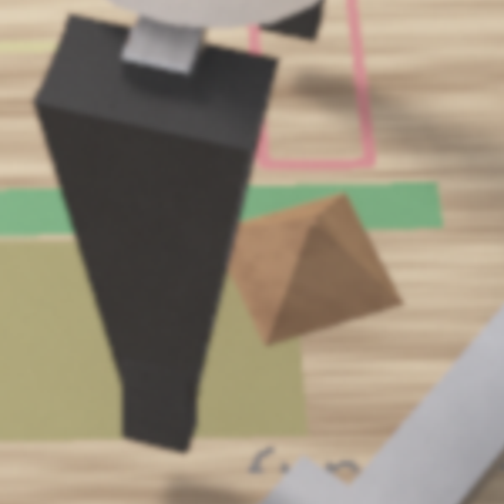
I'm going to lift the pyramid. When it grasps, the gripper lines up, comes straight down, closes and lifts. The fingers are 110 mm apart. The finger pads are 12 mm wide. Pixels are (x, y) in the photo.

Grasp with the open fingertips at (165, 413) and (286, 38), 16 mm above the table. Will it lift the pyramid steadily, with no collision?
No
